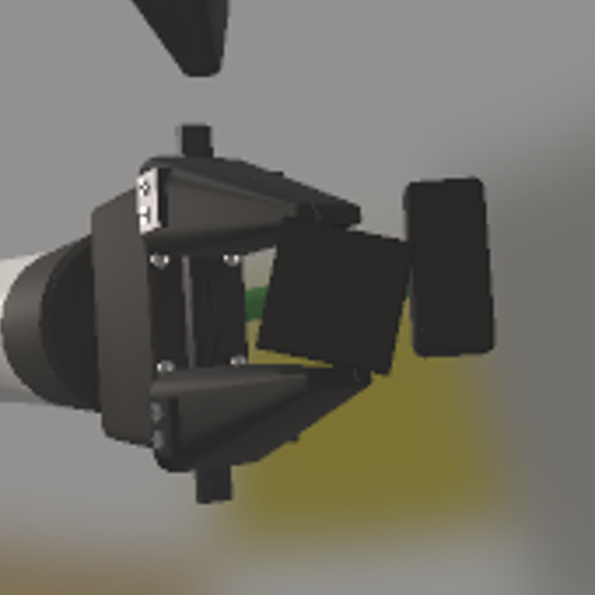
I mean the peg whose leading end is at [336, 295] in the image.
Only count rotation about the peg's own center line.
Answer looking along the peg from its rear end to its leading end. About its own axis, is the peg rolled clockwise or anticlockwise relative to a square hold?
anticlockwise

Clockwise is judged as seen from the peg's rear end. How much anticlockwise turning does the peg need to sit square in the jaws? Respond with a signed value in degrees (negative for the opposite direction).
-15

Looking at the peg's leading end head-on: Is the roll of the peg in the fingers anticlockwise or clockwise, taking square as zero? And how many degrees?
clockwise, 15°

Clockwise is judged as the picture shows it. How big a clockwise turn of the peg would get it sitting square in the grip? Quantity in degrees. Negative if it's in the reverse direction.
-15
